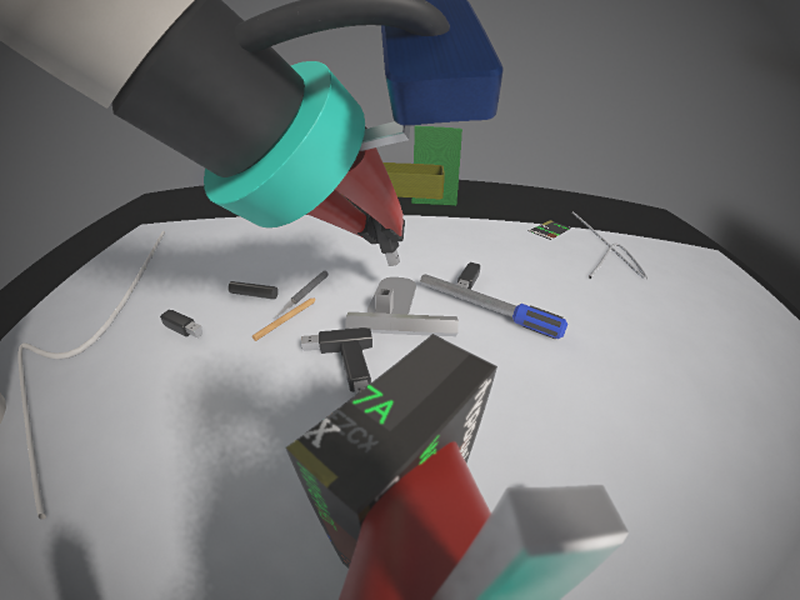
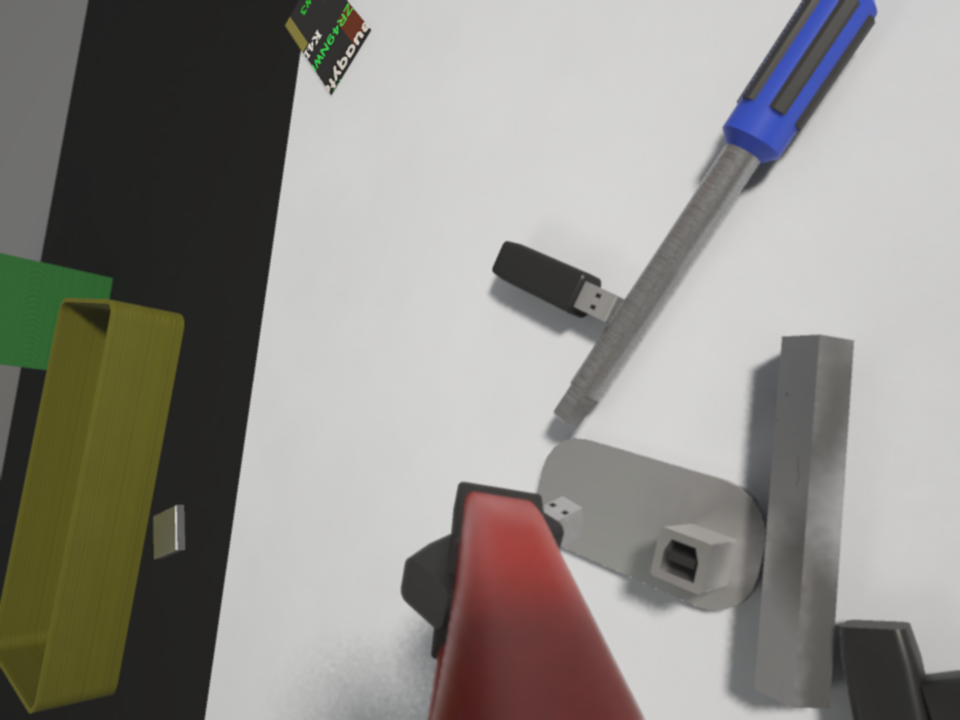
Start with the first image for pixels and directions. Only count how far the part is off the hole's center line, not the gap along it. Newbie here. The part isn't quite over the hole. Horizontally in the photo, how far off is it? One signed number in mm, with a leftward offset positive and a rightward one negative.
-8 mm
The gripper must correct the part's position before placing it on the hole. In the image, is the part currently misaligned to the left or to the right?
To the right
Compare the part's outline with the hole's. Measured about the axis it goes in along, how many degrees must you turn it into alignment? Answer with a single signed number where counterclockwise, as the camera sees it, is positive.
+11 degrees
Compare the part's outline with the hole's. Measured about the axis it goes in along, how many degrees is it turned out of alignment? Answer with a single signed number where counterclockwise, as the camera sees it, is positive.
-11 degrees
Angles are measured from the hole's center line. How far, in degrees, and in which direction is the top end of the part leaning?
16° to the left
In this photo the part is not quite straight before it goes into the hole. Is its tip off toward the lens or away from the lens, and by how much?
Toward the lens, 2°
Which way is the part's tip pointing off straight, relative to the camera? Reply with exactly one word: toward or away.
toward
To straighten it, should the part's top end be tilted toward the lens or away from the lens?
Toward the lens, 2 degrees.
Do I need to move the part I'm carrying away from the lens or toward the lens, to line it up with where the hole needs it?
I need to move it toward the lens.
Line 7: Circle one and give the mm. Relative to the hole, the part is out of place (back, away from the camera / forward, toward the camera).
Back, away from the camera, 22 mm
